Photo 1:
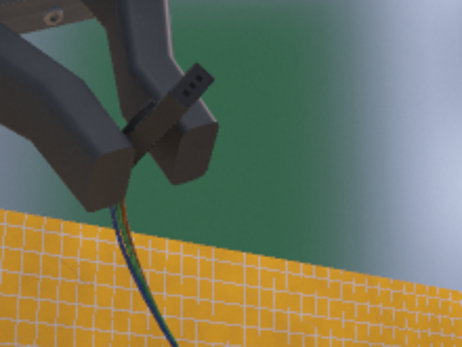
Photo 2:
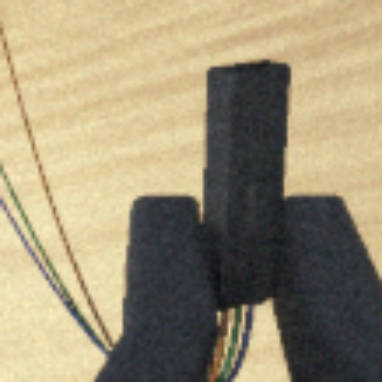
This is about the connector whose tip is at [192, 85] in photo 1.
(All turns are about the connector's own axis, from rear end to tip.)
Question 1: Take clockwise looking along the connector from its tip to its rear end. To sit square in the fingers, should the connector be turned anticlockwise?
no

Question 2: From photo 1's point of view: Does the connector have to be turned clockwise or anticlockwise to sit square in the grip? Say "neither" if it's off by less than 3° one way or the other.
clockwise

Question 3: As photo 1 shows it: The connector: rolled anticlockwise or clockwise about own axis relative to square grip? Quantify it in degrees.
29° anticlockwise

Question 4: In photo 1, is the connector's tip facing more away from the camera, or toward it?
toward
